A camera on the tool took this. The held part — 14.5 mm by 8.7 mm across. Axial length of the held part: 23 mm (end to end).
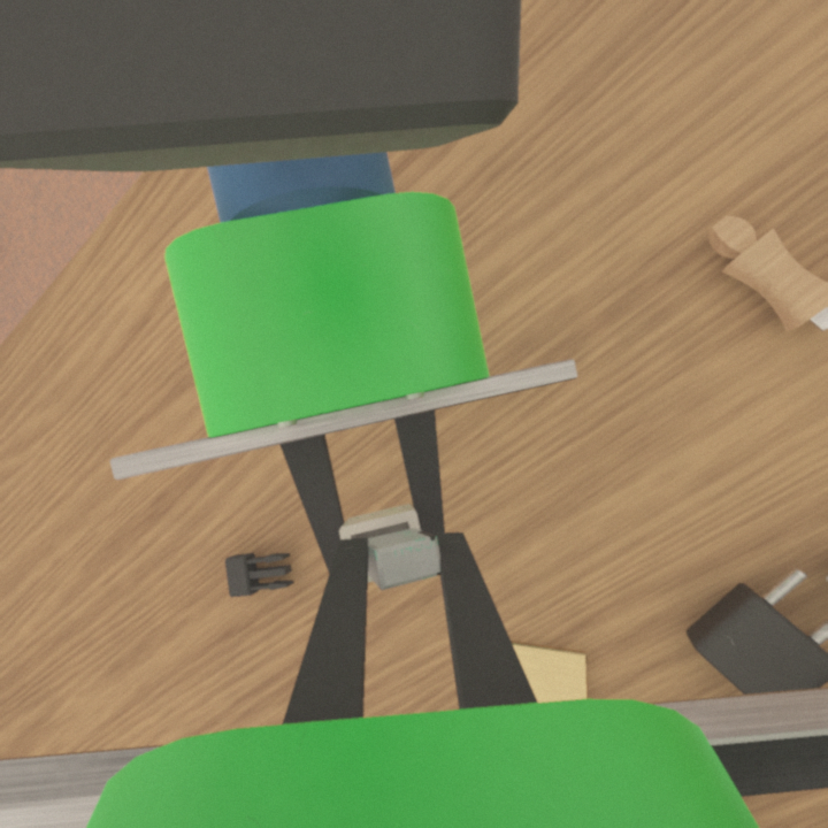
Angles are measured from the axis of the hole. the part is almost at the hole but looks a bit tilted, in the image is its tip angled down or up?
its tip is angled down.
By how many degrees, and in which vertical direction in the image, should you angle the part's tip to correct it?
3° up
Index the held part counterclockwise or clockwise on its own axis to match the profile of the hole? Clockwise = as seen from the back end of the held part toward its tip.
counterclockwise
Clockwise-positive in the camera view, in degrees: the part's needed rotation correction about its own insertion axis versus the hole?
-2°
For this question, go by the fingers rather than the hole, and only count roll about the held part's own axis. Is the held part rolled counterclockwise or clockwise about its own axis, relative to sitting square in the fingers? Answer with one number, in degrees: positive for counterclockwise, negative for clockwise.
8
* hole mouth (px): (383, 547)
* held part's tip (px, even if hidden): (390, 549)
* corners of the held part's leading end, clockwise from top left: (365, 542), (410, 531), (414, 557), (369, 568)
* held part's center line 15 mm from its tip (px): (402, 557)
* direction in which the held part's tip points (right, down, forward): [-0.26, 0.18, 0.95]
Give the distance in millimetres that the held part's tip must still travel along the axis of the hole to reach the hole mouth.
Can't tell exactly when looking along the axis: probably 0 to 13 mm. A side view would help.
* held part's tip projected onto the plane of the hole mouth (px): (390, 548)
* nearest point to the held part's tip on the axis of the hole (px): (383, 548)
